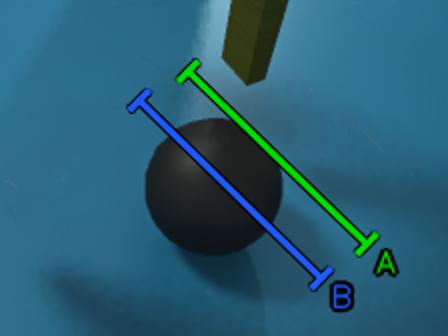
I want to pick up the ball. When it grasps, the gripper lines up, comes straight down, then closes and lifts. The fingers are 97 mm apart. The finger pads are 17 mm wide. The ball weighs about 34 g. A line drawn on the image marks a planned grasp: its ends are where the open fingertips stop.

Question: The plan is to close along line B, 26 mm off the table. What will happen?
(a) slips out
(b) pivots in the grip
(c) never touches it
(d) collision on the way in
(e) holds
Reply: e
